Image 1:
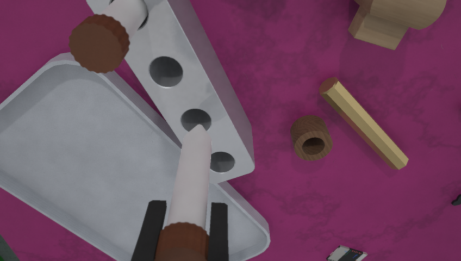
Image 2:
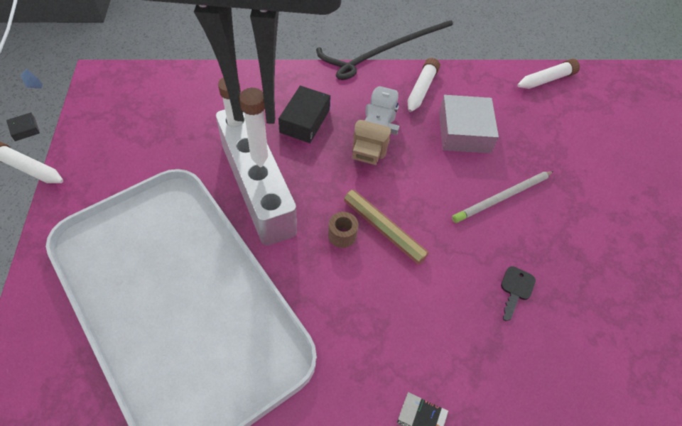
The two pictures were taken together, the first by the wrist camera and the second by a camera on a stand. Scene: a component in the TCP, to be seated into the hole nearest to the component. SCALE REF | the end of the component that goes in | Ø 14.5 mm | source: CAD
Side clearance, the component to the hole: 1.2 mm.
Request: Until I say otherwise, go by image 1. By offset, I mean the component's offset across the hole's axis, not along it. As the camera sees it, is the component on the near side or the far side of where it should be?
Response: the near side
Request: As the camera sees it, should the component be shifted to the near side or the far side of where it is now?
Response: the far side
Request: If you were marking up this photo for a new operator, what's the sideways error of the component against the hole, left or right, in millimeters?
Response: Right, 2.3 mm
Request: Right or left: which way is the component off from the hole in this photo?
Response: It's off to the right.
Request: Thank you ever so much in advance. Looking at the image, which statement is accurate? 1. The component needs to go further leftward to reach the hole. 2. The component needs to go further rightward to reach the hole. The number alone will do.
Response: 1
